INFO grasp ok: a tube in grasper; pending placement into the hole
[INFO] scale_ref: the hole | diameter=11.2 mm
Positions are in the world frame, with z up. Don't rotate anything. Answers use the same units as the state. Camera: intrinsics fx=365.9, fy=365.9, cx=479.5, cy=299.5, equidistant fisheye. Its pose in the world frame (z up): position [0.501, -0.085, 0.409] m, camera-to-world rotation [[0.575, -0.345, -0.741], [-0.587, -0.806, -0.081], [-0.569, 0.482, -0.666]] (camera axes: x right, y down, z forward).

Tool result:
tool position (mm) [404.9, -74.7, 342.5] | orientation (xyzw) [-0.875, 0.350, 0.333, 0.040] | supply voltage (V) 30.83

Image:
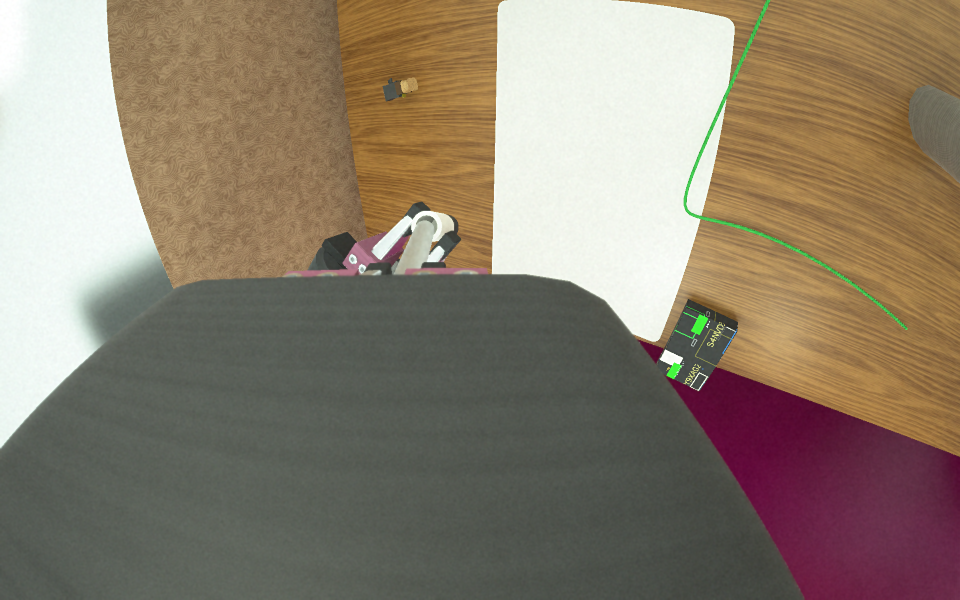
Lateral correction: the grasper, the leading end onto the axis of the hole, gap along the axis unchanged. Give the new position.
[405.7, -73.2, 341.9]
